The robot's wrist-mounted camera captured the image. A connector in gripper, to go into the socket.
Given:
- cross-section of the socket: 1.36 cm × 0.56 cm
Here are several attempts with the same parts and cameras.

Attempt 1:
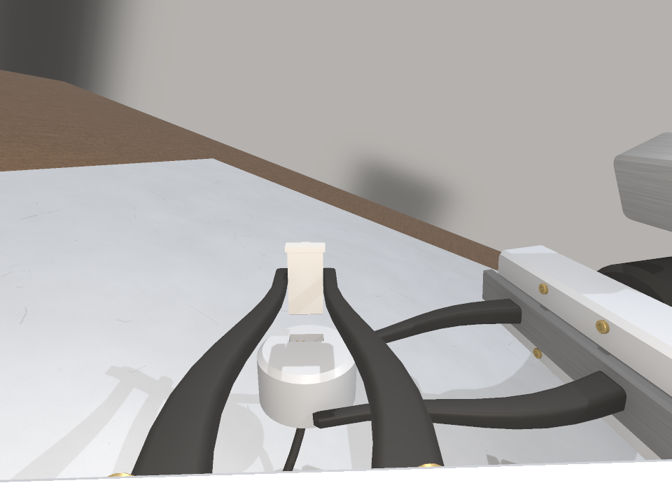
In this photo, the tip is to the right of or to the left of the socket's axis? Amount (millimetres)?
0.0 mm
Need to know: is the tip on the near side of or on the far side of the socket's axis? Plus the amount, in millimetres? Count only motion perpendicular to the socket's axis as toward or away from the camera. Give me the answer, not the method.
0.0 mm
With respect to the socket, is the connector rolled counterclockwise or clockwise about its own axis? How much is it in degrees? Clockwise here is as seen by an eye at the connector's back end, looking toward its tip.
0 deg
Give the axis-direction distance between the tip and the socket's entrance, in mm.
11.6 mm

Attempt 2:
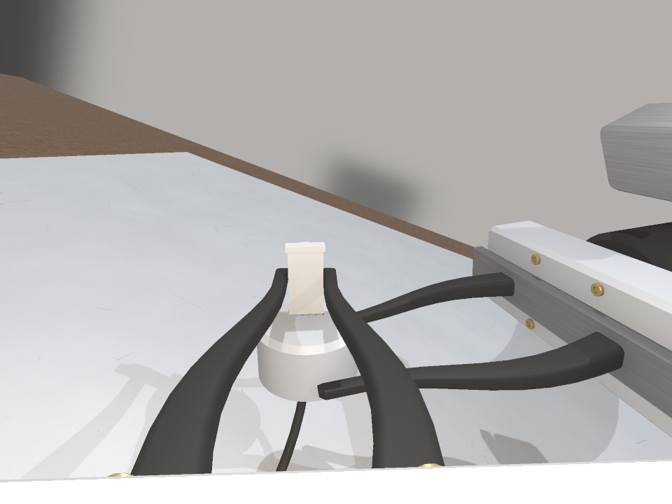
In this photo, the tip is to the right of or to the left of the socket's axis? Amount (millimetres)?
Right, 0.1 mm
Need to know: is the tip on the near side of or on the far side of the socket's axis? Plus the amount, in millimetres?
0.0 mm
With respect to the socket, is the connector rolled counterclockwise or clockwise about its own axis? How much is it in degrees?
0 deg
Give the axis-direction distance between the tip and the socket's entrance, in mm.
0.2 mm

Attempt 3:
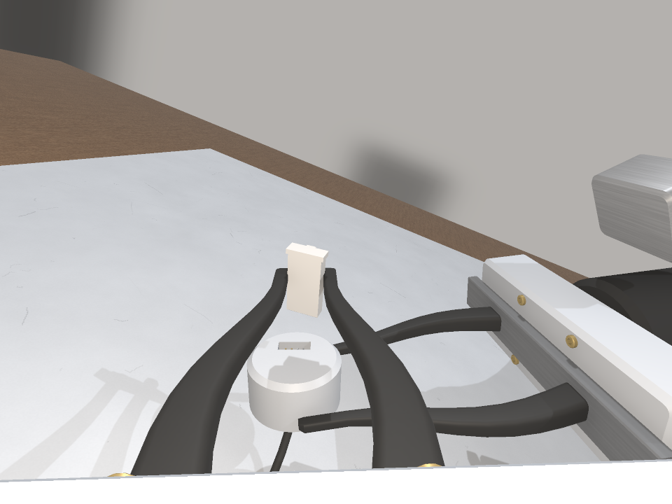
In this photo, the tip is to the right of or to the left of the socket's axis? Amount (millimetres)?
Right, 4.1 mm
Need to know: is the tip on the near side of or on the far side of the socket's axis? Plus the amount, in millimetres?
Near side, 3.7 mm
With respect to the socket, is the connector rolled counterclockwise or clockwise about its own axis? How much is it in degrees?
Clockwise, 21 deg
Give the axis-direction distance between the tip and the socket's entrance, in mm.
18.9 mm

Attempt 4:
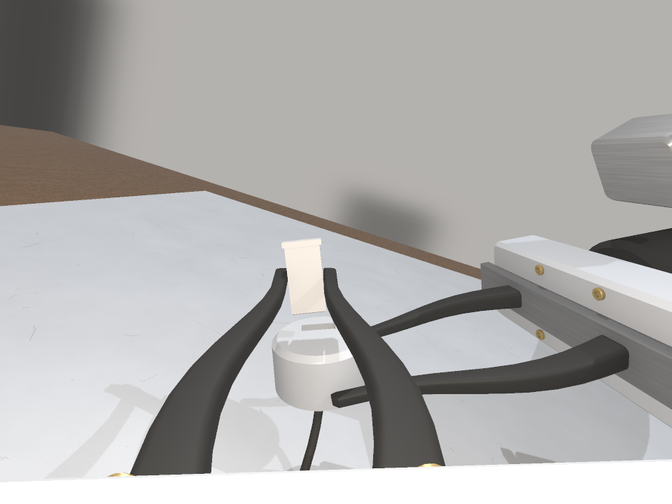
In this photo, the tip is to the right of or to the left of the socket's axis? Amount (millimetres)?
Left, 3.2 mm
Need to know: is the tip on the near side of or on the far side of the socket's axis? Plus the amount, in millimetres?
Near side, 8.9 mm
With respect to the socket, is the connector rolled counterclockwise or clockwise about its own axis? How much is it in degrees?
Clockwise, 2 deg
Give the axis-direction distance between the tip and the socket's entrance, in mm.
10.6 mm

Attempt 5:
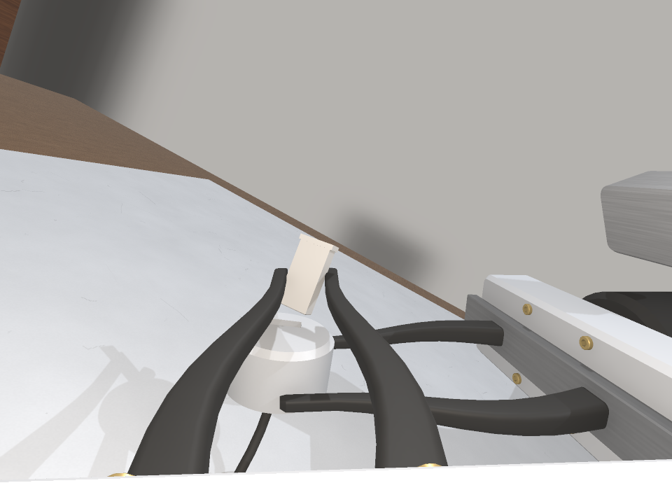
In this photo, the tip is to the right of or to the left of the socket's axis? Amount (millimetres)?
Right, 3.1 mm
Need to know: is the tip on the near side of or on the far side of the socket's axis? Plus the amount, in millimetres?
Near side, 0.7 mm
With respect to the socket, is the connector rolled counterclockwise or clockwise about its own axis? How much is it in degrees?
Clockwise, 30 deg
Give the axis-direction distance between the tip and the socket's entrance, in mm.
6.3 mm

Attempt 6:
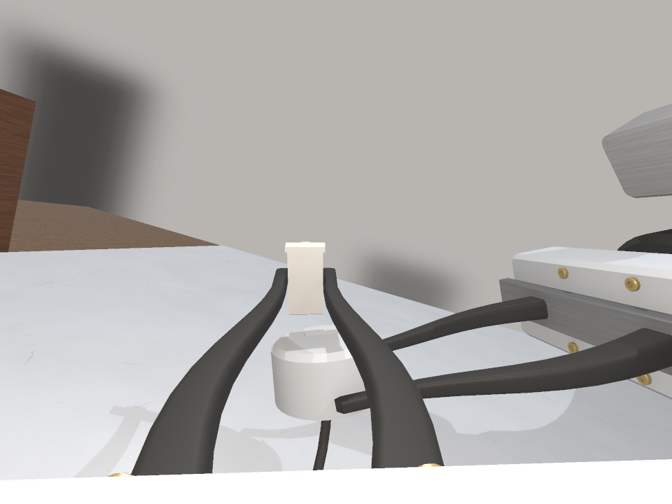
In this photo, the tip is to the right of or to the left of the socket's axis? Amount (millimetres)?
Left, 5.6 mm
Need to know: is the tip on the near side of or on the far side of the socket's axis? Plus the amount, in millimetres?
Far side, 5.2 mm
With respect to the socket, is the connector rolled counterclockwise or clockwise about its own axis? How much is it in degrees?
0 deg
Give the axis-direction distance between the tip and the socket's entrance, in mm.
7.3 mm

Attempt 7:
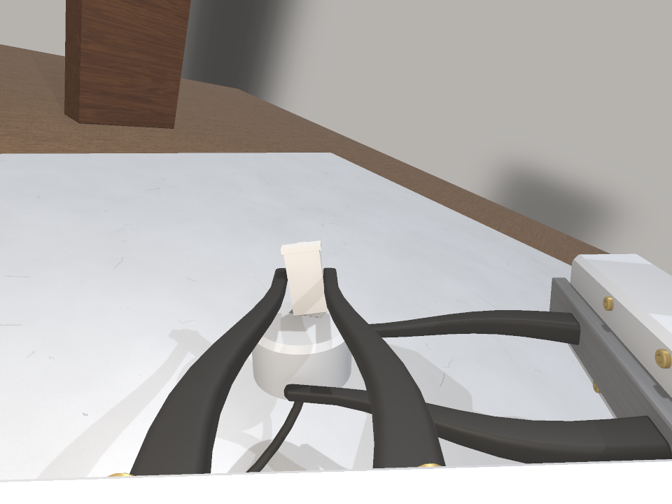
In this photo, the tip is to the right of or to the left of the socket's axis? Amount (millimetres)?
Right, 1.3 mm
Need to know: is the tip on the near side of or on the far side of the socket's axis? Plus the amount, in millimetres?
Near side, 1.1 mm
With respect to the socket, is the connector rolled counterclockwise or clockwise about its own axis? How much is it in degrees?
Counterclockwise, 19 deg
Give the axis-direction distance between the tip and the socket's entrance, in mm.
0.9 mm

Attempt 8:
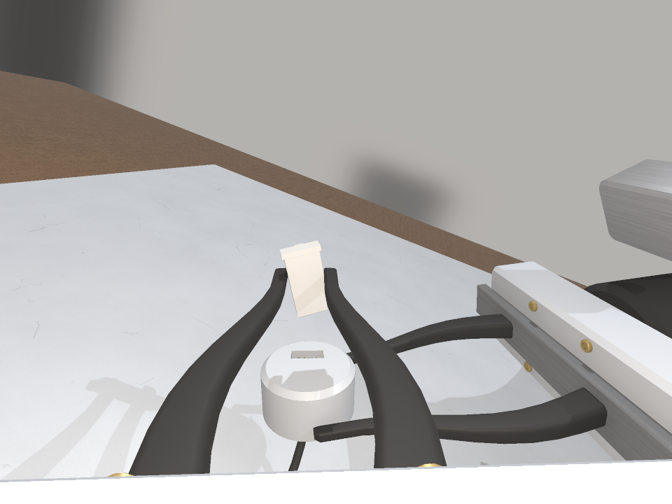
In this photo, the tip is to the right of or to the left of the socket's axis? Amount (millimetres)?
Right, 2.6 mm
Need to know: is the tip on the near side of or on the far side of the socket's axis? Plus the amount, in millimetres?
Near side, 3.9 mm
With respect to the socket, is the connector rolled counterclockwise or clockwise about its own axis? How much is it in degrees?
Counterclockwise, 11 deg
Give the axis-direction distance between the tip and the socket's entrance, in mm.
22.5 mm
